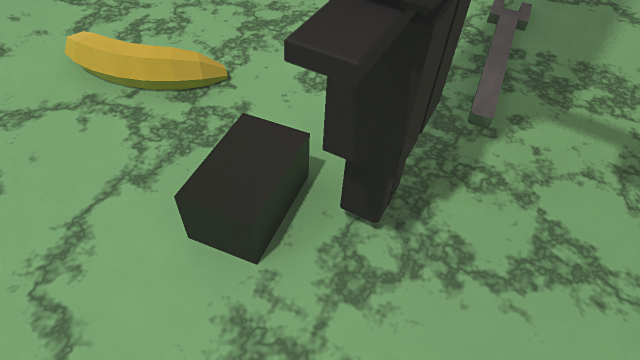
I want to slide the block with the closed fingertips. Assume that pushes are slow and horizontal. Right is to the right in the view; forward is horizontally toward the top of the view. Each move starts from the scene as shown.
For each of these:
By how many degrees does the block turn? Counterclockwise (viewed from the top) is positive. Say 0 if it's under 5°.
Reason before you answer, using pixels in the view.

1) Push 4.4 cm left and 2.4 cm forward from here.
Center of mass: (249, 184)
Path: (369, 197) to (280, 158)
Looking along the push, its line passes 2.8 cm right of the center of mass.
Pushing on the right turns it counterclockwise.
Answer: 36

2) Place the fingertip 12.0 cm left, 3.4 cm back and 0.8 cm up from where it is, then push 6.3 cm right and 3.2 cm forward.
Center of mass: (249, 184)
Path: (83, 242) to (249, 186)
Looking along the push, its line passes 0.1 cm right of the center of mass.
The fingertip meets that side 49° from head-on, so it slides along it, and the force ends up right of the center of mass.
That turns it counterclockwise.
Answer: 14

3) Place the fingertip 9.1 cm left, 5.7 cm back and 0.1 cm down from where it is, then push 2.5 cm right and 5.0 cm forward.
Center of mass: (249, 184)
Path: (146, 306) to (229, 206)
Looking along the push, its line passes 0.6 cm left of the center of mass.
Pushing on the left turns it clockwise.
Answer: -8

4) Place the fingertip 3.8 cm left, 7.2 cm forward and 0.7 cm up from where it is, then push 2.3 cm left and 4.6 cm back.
Center of mass: (249, 184)
Path: (296, 89) to (248, 143)
Looking along the push, its line passes 1.5 cm right of the center of mass.
Pushing on the right turns it counterclockwise.
Answer: 10
